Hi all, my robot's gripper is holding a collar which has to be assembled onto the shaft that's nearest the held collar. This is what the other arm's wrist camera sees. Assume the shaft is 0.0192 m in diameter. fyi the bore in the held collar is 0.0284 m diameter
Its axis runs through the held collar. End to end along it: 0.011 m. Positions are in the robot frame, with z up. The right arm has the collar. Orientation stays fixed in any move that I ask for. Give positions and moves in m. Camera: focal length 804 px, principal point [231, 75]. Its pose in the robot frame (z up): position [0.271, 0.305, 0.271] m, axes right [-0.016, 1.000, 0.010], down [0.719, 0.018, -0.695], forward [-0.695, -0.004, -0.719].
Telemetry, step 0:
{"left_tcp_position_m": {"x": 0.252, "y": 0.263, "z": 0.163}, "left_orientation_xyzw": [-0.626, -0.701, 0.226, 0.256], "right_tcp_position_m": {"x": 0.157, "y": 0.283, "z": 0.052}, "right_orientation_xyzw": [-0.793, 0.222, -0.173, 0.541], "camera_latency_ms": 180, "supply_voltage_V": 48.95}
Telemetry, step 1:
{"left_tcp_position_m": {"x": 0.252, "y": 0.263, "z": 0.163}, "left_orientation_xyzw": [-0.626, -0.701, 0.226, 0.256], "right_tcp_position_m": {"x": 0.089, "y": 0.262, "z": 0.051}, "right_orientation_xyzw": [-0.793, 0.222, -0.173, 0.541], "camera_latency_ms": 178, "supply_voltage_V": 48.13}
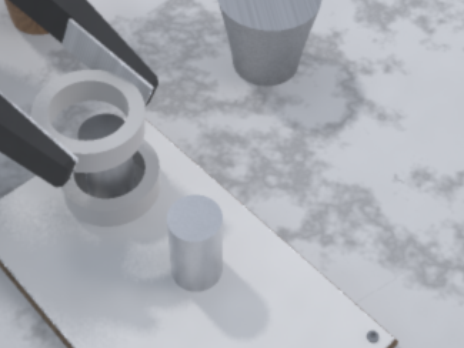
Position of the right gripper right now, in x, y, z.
{"x": 0.089, "y": 0.262, "z": 0.051}
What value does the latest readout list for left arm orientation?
[-0.626, -0.701, 0.226, 0.256]
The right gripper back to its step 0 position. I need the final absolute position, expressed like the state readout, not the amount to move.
{"x": 0.157, "y": 0.283, "z": 0.052}
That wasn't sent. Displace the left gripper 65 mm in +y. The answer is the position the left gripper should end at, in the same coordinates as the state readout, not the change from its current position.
{"x": 0.252, "y": 0.328, "z": 0.163}
